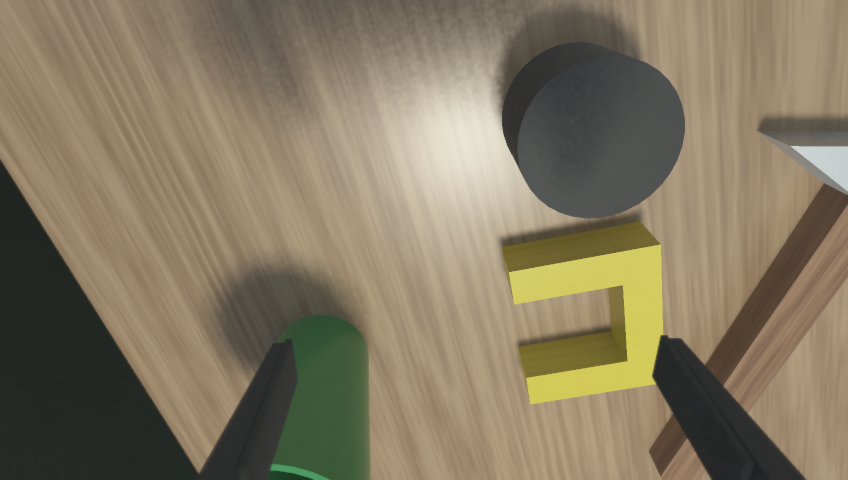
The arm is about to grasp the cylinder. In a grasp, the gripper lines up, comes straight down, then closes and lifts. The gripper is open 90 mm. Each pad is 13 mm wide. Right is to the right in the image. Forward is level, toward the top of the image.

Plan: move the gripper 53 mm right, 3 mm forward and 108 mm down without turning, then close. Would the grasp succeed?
No.

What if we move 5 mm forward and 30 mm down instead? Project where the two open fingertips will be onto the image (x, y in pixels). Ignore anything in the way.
[315, 281] and [619, 277]
